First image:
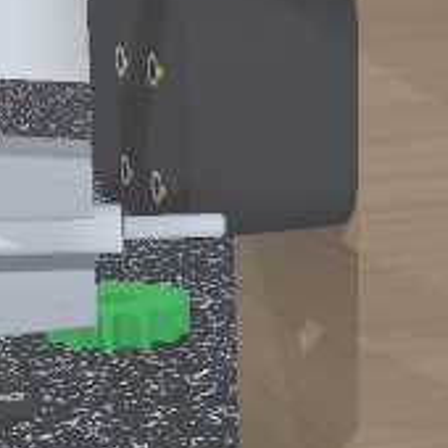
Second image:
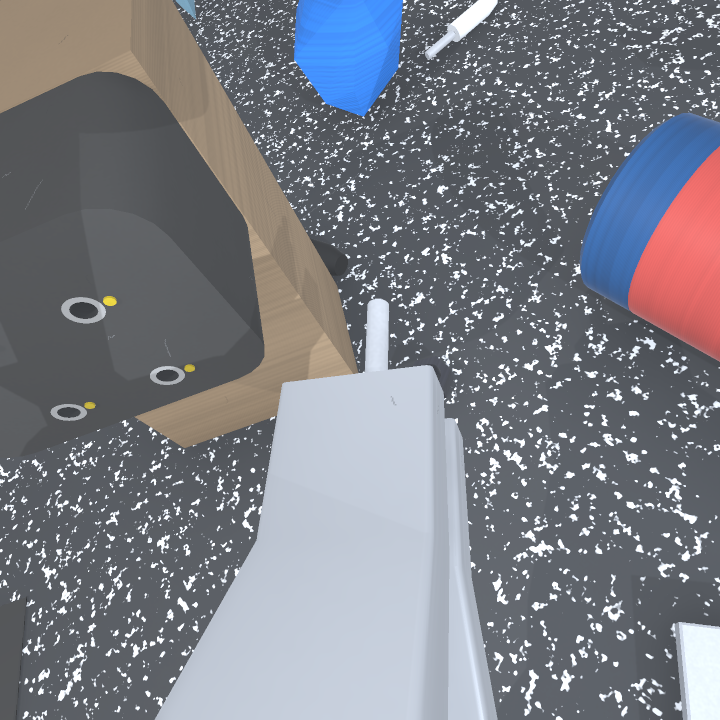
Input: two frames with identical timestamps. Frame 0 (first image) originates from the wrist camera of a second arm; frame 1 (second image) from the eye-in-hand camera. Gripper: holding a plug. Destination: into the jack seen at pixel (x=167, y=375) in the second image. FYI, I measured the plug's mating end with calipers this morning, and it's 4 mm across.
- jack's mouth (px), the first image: [156, 186]
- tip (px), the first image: [224, 224]
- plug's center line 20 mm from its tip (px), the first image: [109, 228]
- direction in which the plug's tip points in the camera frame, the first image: [1.00, -0.04, 0.05]
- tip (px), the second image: [378, 302]
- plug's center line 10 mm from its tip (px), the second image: [377, 348]
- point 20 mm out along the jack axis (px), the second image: [169, 466]
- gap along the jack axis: 0.19 cm
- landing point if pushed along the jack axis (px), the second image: [376, 295]
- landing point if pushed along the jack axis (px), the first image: [234, 223]
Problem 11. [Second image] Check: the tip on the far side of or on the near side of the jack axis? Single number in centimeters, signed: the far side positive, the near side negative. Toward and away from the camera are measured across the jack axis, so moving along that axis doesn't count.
-1.65
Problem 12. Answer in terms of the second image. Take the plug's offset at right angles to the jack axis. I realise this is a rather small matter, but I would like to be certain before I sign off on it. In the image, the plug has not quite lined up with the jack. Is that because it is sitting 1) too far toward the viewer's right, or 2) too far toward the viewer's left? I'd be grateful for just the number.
1
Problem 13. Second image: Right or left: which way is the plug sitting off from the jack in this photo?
right
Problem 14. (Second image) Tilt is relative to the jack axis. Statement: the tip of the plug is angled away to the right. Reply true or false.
true
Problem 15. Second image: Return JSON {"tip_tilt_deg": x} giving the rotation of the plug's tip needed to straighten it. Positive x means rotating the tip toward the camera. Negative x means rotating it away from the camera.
{"tip_tilt_deg": -4}
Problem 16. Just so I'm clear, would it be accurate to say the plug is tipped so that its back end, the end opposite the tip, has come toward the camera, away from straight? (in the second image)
No
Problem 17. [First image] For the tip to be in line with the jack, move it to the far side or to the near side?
far side
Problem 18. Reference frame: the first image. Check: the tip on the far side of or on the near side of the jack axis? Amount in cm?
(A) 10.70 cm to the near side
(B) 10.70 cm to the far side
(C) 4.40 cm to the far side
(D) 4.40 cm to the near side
D
